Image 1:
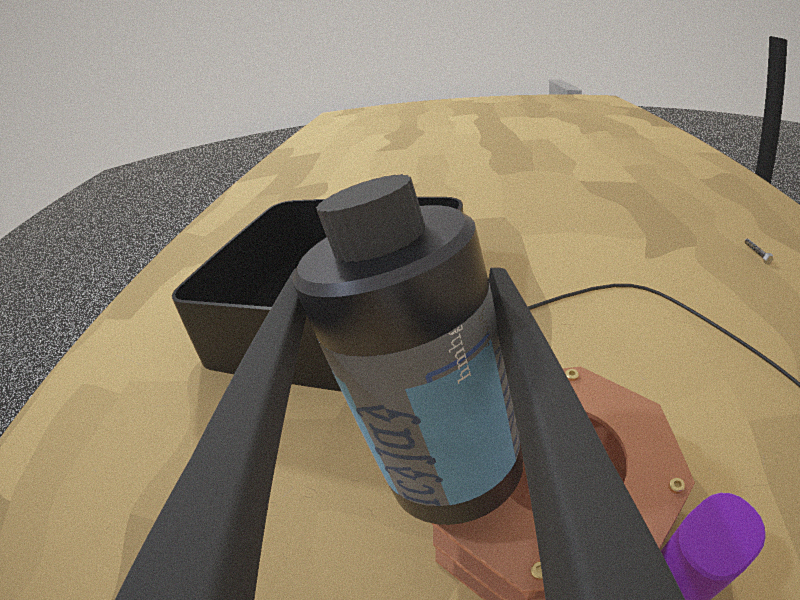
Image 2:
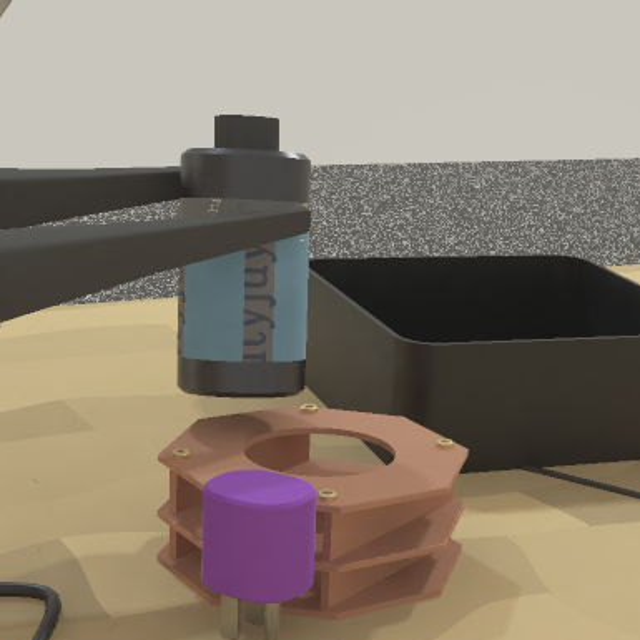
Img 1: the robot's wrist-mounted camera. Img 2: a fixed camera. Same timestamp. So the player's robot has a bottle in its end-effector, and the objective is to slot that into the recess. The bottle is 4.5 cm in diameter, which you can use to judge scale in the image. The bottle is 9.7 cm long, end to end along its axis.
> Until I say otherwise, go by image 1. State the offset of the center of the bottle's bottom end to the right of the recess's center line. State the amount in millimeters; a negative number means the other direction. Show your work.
Bottom at [457, 471], recess at [561, 457]
Gap along the axis ≈ 11.5 mm
Pushed straight in, it lands at [458, 489]
Its miss has a component of 99.2 px to the left
Scale that way ≈ 2.73 px/mm
Offset = 99.2 / 2.73 = 36.3 mm
=> -36.3
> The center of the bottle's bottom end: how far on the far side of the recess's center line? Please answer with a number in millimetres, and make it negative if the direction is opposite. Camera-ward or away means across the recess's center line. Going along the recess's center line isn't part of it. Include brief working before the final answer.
Image 1: bottom at [457, 471], recess at [561, 457]
Image 2: bottom at [241, 392], recess at [320, 451]
Let g be the gap along the axis, d the offset away from image 1's camera, and s the offset to the right in image 1
s ≈ -36.3 mm
In image 1 it looks -12.3 mm out along the axis: 0.6 g + 0.79 d + 0.14 s = -12.3
In image 2 it looks 20.1 mm out along the axis: 0.95 g + 0.11 d - 0.31 s = 20.1
Solving: g = 11.4 mm, d = -17.8 mm
=> -17.8
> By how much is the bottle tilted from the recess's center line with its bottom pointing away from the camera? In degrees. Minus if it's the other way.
-3
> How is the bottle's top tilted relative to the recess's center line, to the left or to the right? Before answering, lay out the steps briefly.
Bottom at [457, 471]
50 mm back along its center line: [418, 356]
If it were straight, that would be at [451, 363]
The difference has a component of 34.6 px to the left
At about 3.72 px/mm, that's 34.6 / 3.72 = 9.3 mm
Its top leans asin(9.3 / 50) = 11° that way, so its bottom points to the right
=> left
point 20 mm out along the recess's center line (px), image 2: [322, 395]
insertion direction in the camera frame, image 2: [-0.08, 0.96, 0.28]
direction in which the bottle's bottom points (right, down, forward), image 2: [-0.04, 0.99, 0.10]
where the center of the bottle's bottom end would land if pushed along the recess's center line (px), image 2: [240, 422]
